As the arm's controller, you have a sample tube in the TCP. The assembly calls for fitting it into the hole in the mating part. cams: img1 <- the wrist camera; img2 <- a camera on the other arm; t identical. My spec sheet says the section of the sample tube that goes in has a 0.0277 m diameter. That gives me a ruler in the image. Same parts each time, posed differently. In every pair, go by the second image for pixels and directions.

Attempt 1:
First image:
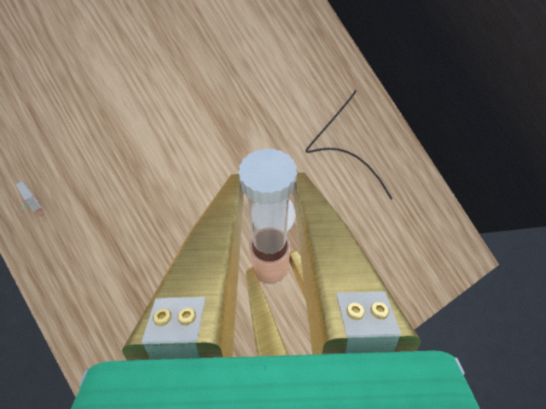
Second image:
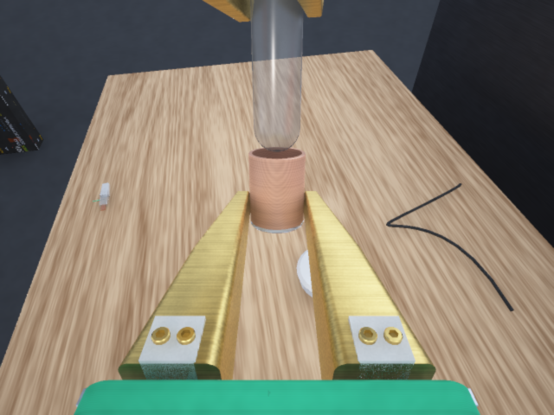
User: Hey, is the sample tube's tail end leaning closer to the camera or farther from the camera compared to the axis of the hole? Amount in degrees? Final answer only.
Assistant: 0°
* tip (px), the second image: [277, 151]

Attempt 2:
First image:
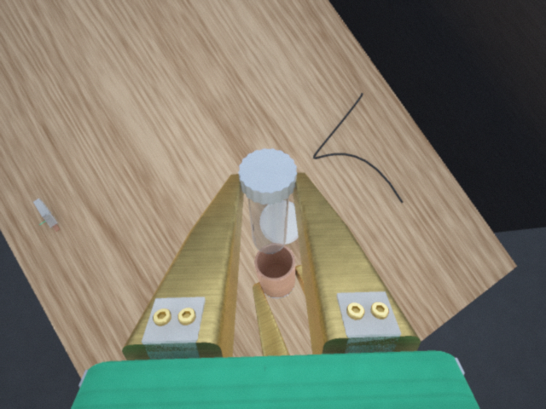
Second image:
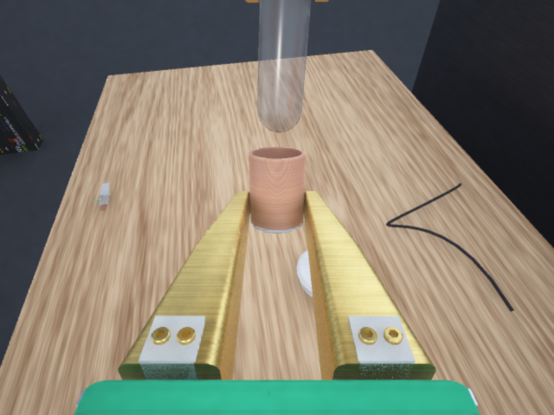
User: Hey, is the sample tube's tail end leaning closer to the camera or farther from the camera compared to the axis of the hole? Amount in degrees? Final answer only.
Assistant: 1° closer
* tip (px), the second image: [278, 131]
